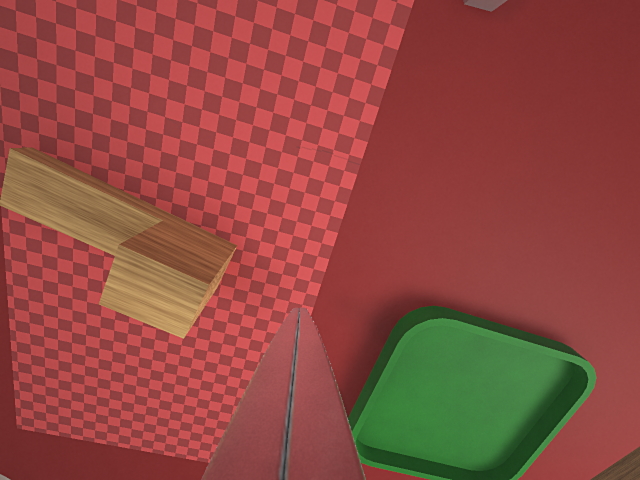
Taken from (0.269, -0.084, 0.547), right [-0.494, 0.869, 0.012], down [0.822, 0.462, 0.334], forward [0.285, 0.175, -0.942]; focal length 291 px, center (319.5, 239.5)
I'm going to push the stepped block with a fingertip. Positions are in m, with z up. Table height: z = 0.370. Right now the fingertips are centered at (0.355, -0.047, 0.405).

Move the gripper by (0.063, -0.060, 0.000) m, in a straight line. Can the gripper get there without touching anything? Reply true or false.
true

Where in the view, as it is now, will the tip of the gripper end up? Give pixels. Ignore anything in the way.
(158, 348)

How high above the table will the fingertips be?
0.035 m

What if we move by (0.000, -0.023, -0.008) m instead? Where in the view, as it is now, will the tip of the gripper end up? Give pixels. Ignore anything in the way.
(265, 286)

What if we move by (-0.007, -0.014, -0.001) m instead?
(284, 290)

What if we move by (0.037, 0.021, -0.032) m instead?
(304, 337)

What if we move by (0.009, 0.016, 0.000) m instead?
(318, 334)
